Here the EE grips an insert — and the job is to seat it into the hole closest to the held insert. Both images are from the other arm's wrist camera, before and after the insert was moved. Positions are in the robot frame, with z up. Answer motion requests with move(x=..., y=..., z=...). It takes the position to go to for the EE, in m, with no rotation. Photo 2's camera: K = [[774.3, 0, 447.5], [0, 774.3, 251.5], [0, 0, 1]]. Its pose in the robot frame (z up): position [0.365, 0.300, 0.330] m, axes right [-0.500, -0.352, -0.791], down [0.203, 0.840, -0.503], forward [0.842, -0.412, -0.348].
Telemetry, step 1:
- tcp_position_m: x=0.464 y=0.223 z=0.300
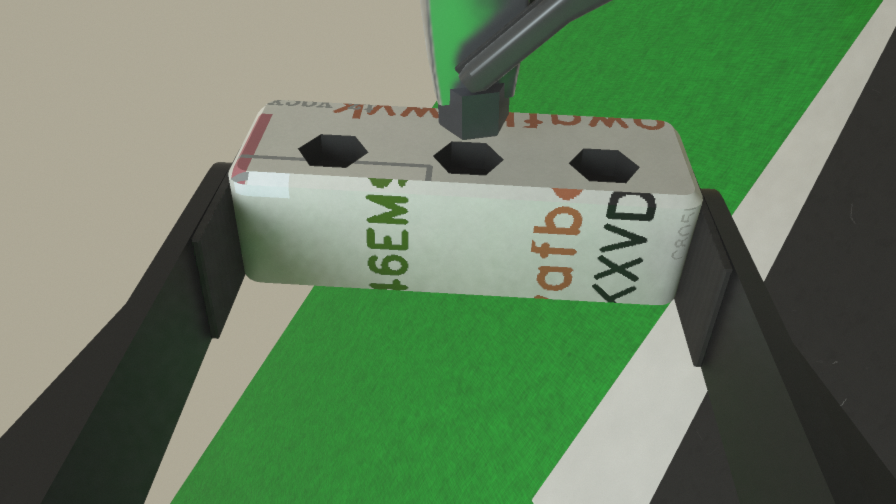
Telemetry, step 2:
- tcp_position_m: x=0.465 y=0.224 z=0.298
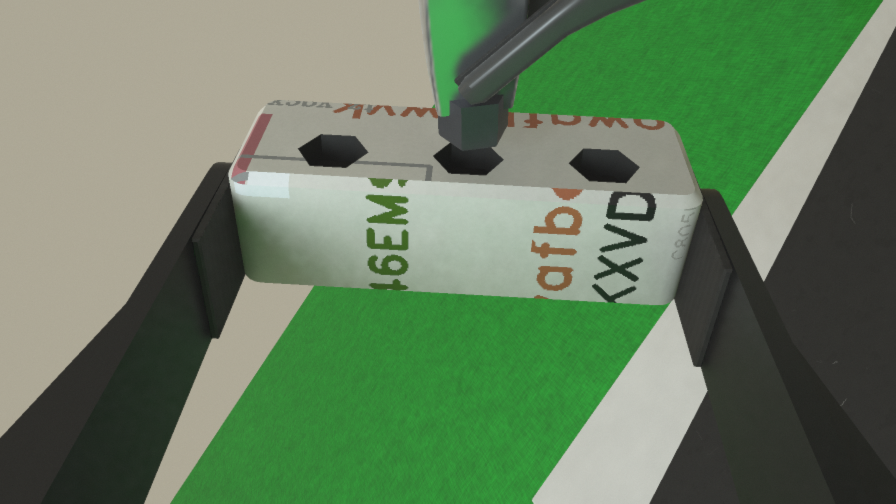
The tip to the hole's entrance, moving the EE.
move(x=0.471, y=0.225, z=0.295)
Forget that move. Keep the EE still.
move(x=0.465, y=0.224, z=0.298)
